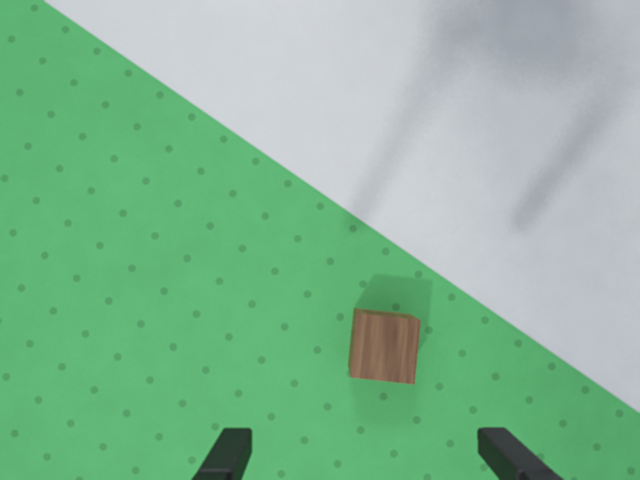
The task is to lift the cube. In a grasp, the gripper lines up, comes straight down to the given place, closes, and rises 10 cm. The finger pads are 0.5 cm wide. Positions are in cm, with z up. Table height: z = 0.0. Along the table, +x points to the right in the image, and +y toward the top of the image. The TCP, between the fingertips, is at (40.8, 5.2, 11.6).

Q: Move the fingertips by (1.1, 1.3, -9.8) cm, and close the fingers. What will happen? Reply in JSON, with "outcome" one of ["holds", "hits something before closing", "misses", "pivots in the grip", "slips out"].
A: {"outcome": "holds"}

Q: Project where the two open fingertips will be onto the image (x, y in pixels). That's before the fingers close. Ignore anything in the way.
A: (302, 346) and (439, 346)

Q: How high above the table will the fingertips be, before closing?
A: 1.8 cm

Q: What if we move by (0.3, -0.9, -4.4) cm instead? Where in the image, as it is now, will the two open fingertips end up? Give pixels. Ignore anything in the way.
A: (276, 426) and (451, 426)

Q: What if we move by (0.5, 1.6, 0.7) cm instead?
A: (267, 391) and (500, 390)

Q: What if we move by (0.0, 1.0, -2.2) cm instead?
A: (261, 390) and (457, 389)
